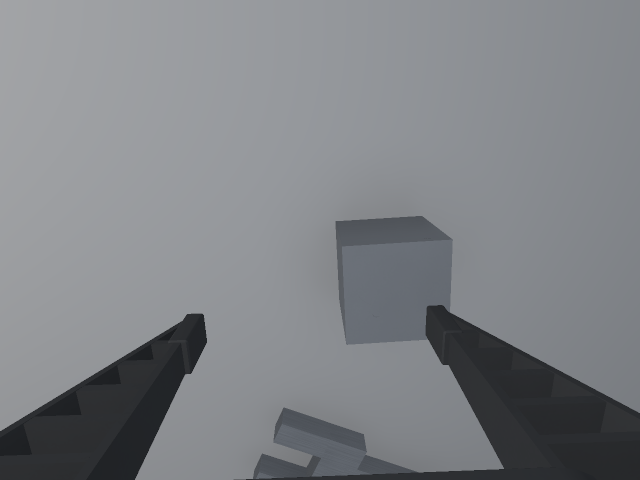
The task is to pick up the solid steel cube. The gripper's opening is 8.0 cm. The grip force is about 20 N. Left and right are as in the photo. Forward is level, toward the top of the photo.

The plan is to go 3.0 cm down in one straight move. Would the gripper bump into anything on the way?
Yes.
